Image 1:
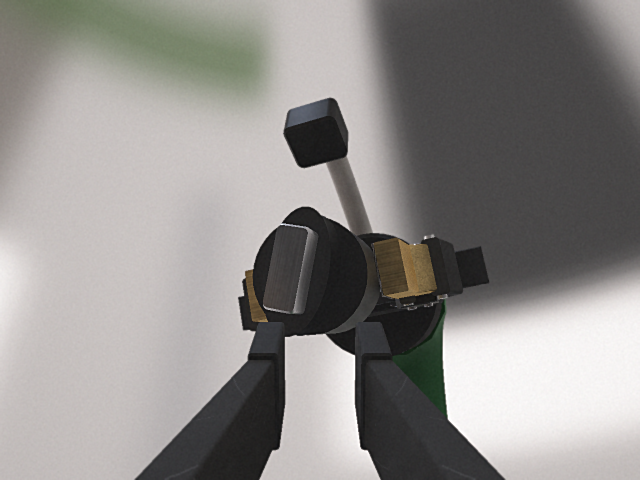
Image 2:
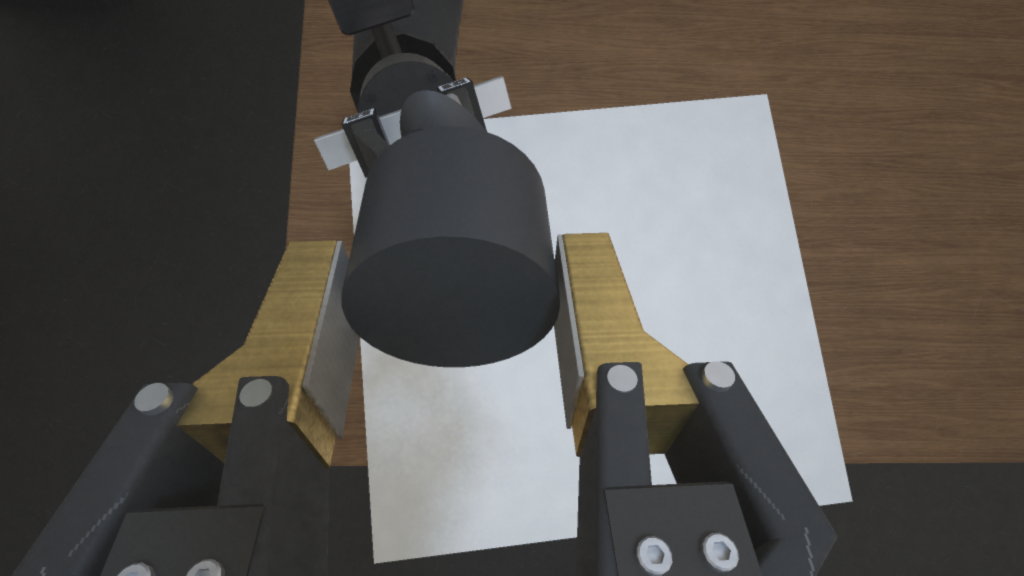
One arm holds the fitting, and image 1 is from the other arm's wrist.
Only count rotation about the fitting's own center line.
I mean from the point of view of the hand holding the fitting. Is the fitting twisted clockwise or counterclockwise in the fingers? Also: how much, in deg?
counterclockwise, 21 deg
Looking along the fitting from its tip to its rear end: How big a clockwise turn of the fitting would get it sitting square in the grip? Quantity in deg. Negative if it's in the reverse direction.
-21
